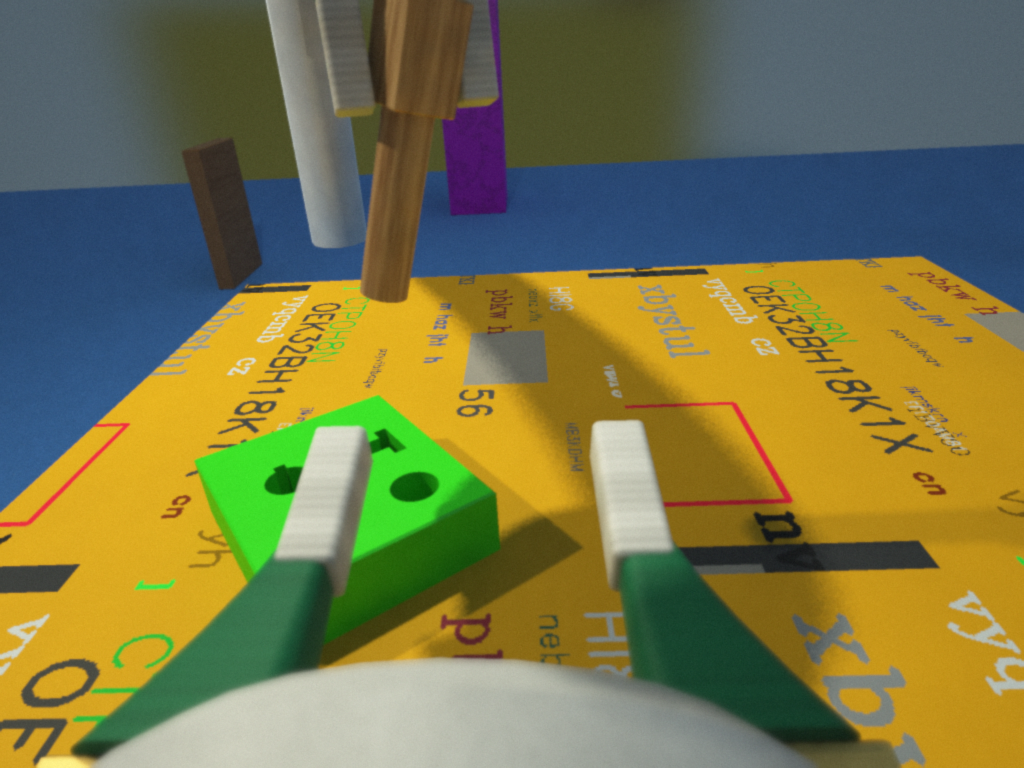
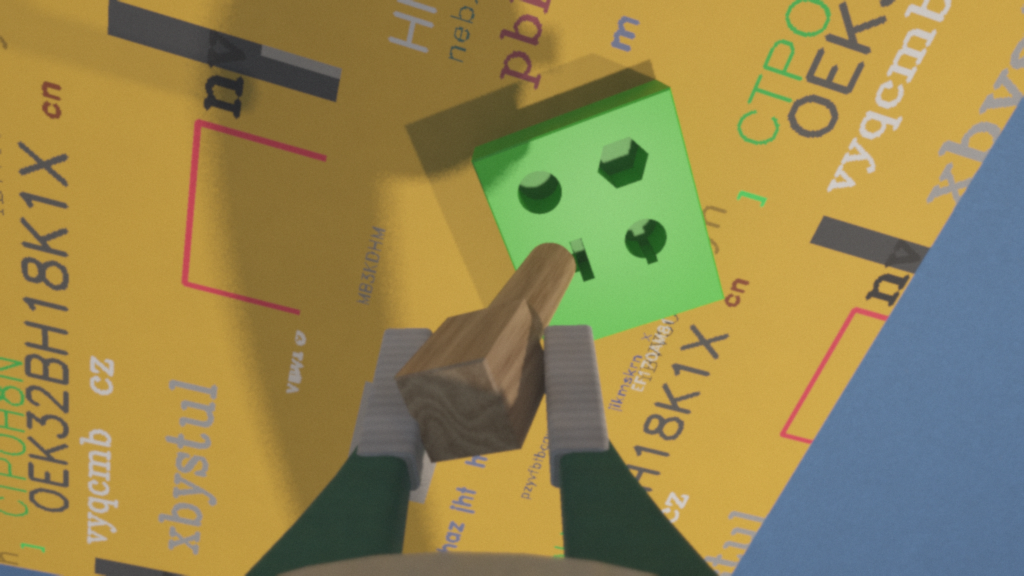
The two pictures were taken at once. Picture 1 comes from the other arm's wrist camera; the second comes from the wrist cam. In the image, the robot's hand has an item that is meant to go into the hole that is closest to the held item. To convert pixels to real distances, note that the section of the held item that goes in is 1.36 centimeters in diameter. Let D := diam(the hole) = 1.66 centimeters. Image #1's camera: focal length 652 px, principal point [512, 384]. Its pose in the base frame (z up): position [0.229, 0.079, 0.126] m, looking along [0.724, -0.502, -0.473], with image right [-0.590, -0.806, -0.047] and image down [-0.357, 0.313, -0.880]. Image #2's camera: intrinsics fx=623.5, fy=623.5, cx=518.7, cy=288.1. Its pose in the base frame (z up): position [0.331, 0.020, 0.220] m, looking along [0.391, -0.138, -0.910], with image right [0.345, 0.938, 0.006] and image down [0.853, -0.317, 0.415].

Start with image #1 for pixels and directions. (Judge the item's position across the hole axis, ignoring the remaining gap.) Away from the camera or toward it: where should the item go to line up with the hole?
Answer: Toward it
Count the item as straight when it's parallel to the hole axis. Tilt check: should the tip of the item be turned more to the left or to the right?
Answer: right
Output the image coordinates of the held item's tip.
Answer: [383, 293]
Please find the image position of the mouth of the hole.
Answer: [414, 486]
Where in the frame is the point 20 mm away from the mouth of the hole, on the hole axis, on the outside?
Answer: [407, 436]
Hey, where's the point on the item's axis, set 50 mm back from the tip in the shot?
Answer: [408, 109]
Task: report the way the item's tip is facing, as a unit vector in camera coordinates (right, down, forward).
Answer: [-0.21, 0.87, 0.45]
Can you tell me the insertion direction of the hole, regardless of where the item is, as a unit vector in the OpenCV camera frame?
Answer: [0.05, 0.88, 0.47]
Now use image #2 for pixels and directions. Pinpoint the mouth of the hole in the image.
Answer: [539, 192]
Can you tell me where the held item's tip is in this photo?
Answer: [550, 266]
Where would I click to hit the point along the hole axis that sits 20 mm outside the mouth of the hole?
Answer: [541, 209]
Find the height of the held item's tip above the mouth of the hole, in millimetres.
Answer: 68 mm
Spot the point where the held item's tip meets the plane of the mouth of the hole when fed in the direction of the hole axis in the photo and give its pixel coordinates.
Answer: [541, 196]
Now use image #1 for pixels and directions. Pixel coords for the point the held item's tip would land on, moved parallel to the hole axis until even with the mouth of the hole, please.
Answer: [412, 484]
